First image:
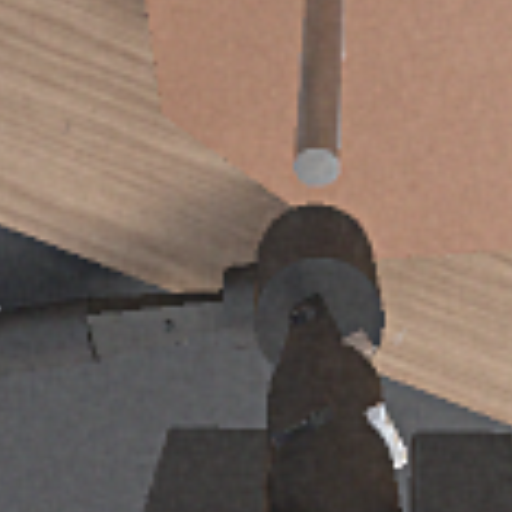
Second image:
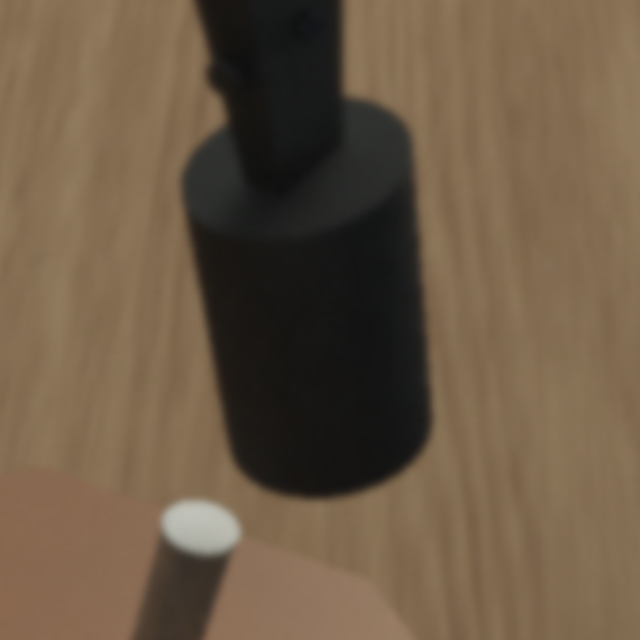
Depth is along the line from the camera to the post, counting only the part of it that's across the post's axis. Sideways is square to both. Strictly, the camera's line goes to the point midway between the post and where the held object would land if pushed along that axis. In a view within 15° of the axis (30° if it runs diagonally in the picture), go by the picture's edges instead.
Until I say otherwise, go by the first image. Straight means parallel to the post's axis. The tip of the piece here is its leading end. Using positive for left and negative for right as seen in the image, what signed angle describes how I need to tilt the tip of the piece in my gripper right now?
-1.8°
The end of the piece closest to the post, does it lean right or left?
It leans left.
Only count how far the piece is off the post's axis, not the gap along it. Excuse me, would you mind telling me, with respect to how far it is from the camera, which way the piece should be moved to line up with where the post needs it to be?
Nearer the camera
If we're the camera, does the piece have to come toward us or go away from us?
toward us
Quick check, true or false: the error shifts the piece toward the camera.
False
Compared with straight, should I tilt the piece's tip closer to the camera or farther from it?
Closer to the camera.
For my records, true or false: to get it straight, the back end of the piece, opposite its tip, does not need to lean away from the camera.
False
